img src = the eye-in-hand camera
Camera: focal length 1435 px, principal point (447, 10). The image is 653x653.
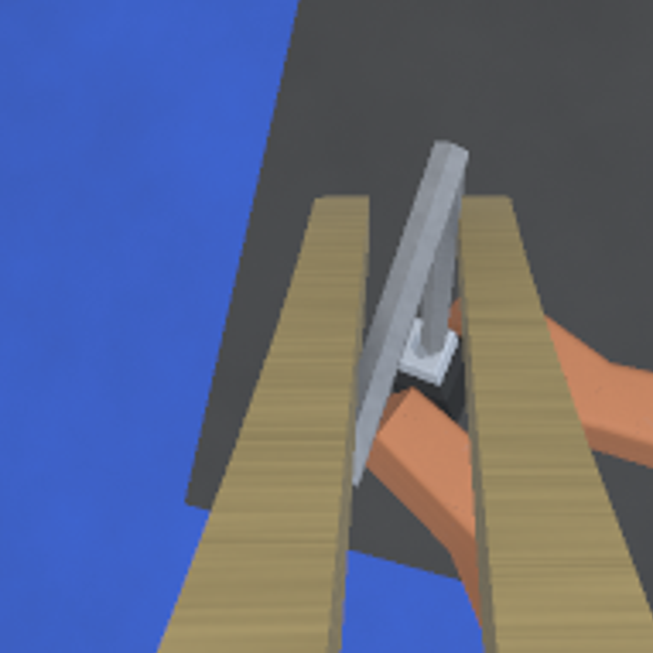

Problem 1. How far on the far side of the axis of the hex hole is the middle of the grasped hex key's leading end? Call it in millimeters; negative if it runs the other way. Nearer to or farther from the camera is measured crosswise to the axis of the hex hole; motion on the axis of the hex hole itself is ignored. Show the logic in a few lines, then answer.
Tip at (433, 342), hex hole at (424, 344)
Gap along the axis ≈ 8.3 mm
Pushed straight in, it lands at (439, 360)
Its miss has a component of 19.5 px to the near side
Scale that way ≈ 6.61 px/mm
Offset = 19.5 / 6.61 = 3.0 mm
Answer: -3.0
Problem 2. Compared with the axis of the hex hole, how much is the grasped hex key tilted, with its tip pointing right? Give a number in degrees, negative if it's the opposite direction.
-4
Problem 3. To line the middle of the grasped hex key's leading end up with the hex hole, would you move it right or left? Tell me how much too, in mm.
1.3 mm left
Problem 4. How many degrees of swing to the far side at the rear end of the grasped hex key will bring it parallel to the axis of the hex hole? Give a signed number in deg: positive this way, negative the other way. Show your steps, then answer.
Tip at (433, 342)
50 mm back along its center line: (439, 253)
If it were straight, that would be at (386, 203)
The difference has a component of 63.4 px to the near side
At about 8.37 px/mm, that's 63.4 / 8.37 = 7.6 mm
Its rear end leans asin(7.6 / 50) = 9° that way, so its tip points to the far side
Answer: +9
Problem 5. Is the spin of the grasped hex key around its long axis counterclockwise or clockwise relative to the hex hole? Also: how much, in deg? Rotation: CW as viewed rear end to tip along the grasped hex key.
Unclear from this view: somewhere between 21 degrees clockwise and 12 degrees counterclockwise. I'd look again from closer, or from another side.
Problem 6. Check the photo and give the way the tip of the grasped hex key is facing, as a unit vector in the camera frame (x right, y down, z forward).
[-0.02, 0.41, 0.91]
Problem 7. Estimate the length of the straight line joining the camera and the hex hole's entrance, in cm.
21.7 cm
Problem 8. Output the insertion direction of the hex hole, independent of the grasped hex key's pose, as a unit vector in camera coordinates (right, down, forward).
[0.10, 0.51, 0.85]
